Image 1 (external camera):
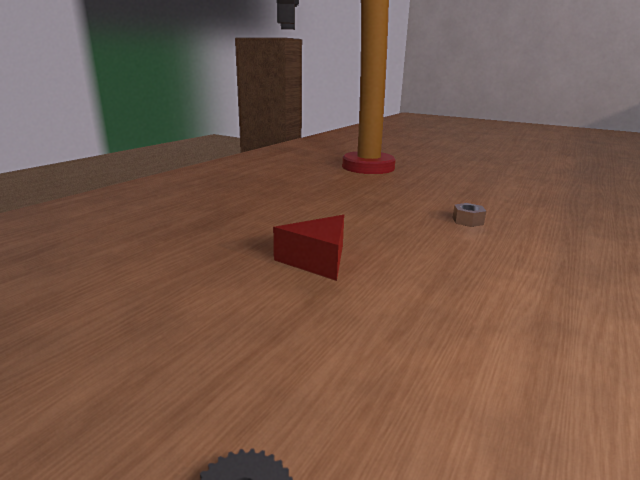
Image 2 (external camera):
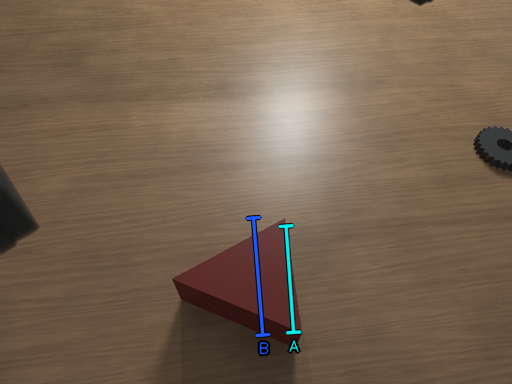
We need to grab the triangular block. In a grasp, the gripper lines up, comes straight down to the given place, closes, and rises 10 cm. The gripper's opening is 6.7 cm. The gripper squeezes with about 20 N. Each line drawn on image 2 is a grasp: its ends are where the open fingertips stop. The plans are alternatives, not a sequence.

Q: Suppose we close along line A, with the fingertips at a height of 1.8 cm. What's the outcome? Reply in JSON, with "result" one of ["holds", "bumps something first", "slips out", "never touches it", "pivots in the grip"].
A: {"result": "bumps something first"}

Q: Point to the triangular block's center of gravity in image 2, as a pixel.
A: (252, 284)

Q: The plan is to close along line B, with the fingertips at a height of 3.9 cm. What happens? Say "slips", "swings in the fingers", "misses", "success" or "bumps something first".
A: misses
